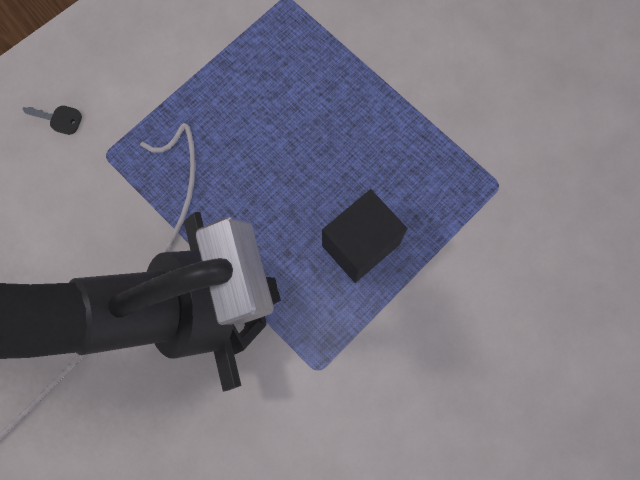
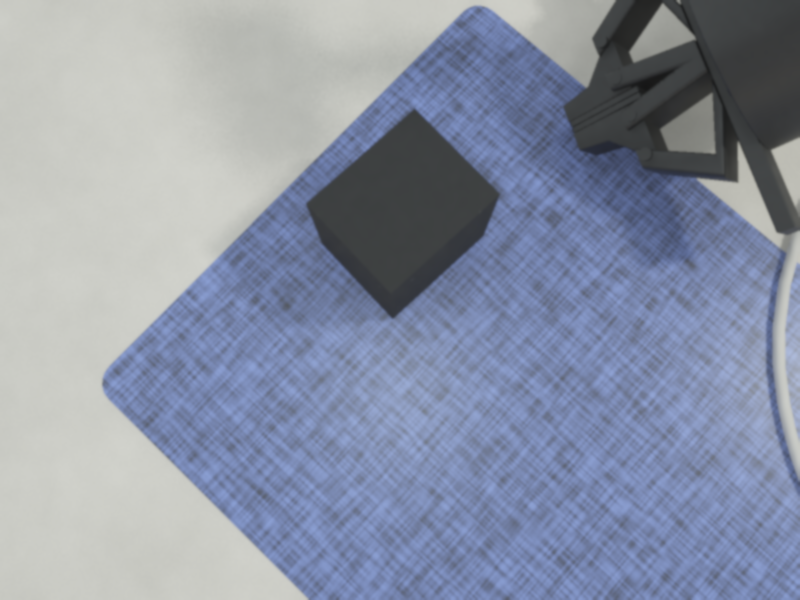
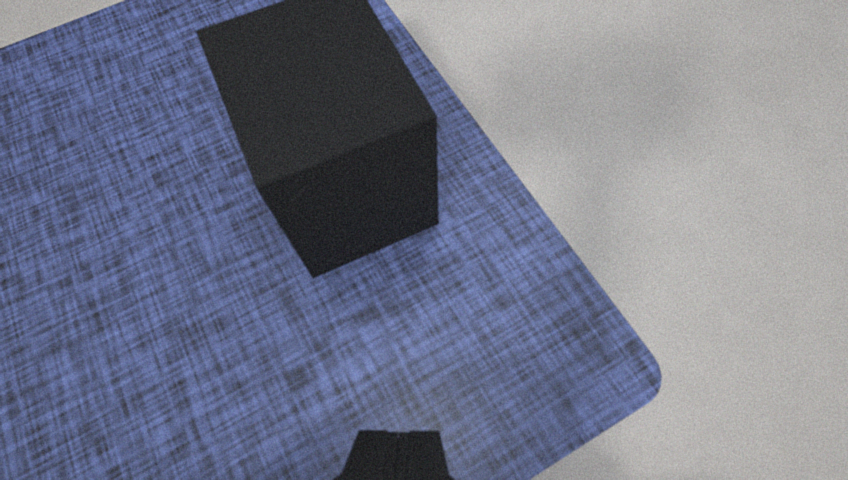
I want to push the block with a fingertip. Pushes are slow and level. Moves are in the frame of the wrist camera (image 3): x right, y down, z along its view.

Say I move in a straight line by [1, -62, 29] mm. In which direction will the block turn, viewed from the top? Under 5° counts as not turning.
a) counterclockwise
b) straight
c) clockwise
a

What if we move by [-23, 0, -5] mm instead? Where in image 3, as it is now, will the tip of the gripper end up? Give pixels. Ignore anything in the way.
[295, 466]

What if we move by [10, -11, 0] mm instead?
[441, 409]
